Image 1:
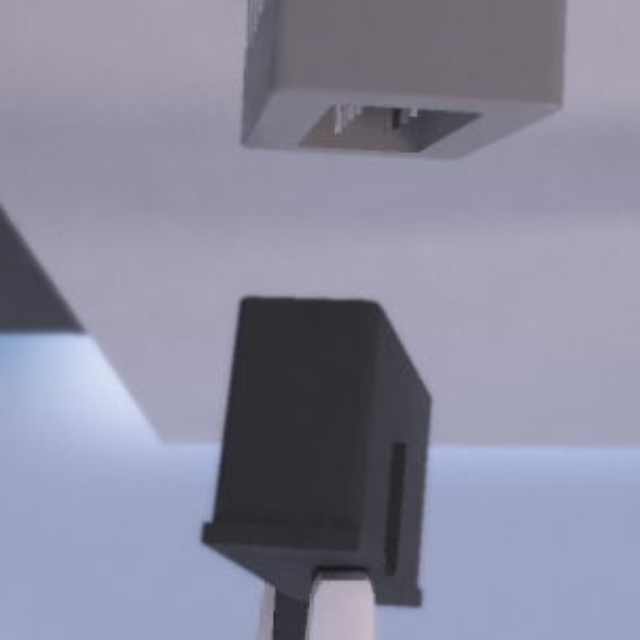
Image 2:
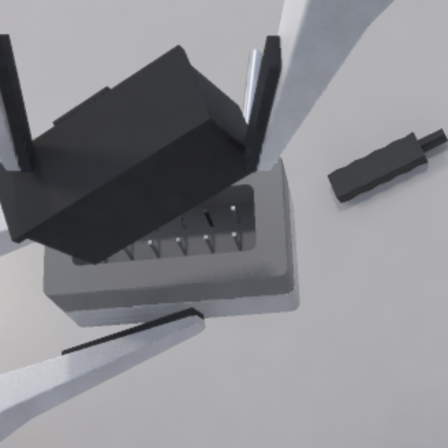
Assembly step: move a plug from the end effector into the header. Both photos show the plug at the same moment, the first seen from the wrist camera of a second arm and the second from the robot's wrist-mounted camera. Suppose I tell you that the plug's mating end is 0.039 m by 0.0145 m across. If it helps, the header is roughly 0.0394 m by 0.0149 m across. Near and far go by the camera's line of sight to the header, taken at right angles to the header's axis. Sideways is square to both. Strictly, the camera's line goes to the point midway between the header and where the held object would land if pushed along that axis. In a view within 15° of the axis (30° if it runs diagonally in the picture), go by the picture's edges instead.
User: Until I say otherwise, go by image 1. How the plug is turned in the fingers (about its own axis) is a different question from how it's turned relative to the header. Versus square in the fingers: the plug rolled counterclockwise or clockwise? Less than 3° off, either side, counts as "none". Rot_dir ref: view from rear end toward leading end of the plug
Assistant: Counterclockwise
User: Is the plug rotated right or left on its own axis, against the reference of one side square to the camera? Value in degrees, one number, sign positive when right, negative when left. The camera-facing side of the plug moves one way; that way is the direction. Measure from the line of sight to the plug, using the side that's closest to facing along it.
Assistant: -12
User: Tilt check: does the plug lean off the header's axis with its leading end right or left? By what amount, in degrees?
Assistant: Right, 3°
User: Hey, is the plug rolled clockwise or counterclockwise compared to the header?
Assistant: Counterclockwise
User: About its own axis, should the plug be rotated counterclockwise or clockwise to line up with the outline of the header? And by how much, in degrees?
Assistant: Clockwise, 19°
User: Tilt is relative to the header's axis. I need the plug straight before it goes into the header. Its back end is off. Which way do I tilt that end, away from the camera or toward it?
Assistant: Away from the camera.
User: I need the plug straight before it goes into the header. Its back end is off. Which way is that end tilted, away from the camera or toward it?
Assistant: Toward the camera.
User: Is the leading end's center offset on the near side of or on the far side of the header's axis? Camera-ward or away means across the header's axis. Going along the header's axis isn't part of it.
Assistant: Far side
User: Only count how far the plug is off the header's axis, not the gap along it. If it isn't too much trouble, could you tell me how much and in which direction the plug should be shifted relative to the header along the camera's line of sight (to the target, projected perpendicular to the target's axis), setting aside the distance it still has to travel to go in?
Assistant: 5.3 mm toward the camera
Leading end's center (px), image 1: (344, 351)
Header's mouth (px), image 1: (380, 131)
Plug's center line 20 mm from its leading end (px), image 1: (326, 536)
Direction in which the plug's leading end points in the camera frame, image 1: [0.08, -0.92, 0.39]
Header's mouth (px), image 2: (162, 225)
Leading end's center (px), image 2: (163, 185)
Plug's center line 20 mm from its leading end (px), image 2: (107, 152)
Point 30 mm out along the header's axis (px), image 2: (126, 164)
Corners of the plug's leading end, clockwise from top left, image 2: (70, 204), (237, 101), (266, 165), (92, 267)
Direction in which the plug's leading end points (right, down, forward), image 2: [0.46, 0.22, 0.86]
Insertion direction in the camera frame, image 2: [0.20, 0.35, 0.92]
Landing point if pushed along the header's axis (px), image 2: (188, 232)
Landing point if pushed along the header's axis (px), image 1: (354, 136)
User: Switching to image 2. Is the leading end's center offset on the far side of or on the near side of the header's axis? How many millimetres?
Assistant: Near side, 4.5 mm
